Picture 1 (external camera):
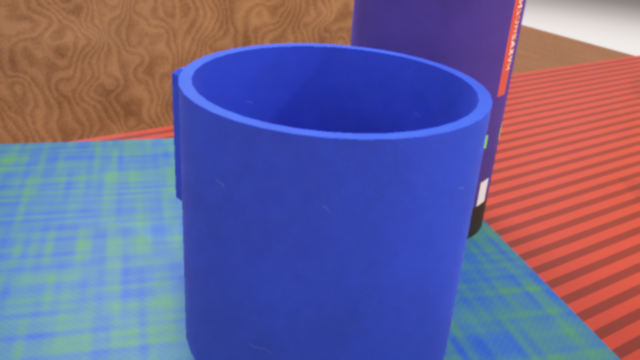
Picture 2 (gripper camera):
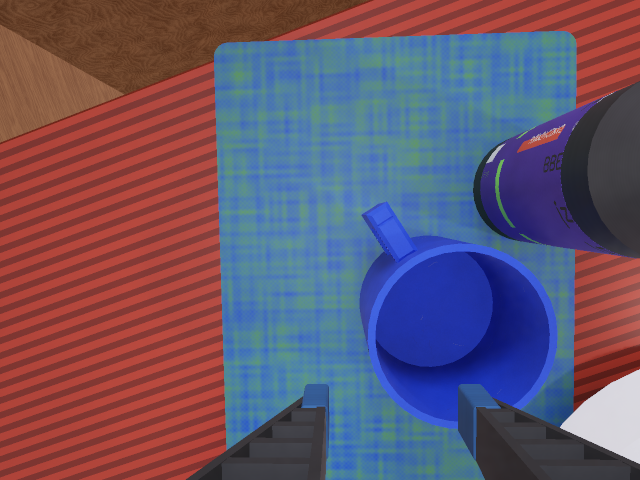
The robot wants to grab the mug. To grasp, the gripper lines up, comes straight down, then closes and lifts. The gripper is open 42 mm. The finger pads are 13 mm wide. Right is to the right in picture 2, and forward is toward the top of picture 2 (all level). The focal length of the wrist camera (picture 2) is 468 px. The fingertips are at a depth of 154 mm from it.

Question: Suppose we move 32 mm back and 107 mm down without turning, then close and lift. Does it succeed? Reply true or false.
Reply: false

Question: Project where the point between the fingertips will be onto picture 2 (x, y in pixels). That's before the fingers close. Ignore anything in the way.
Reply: (370, 384)
